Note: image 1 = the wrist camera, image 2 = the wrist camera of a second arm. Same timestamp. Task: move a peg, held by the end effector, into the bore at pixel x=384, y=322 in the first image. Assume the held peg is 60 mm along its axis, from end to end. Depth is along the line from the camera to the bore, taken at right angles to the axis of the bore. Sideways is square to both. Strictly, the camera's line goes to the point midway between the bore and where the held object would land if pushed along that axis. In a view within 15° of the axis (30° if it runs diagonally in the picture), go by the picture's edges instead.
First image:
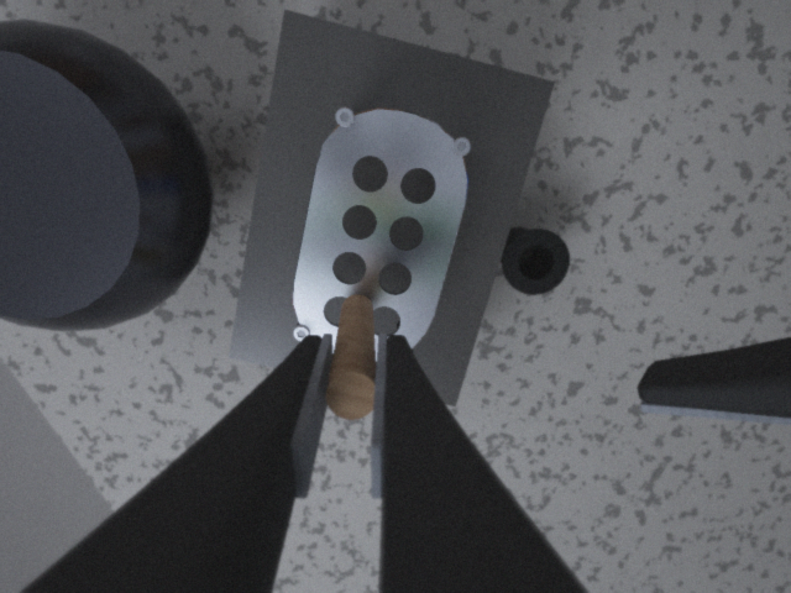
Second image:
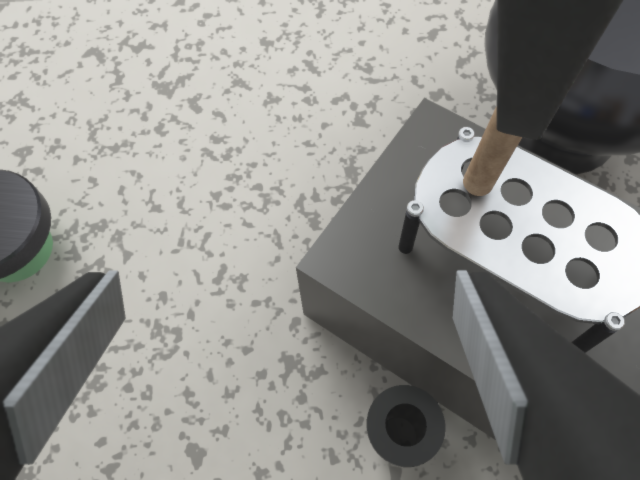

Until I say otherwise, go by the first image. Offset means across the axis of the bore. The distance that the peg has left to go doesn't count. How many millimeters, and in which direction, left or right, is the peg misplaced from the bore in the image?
8.5 mm, left
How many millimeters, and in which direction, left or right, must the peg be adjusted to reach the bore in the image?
8.5 mm, right
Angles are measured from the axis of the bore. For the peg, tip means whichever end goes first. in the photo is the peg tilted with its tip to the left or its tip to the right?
left
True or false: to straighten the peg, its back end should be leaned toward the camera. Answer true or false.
false
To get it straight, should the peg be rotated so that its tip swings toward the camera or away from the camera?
Toward the camera
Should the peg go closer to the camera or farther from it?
Farther
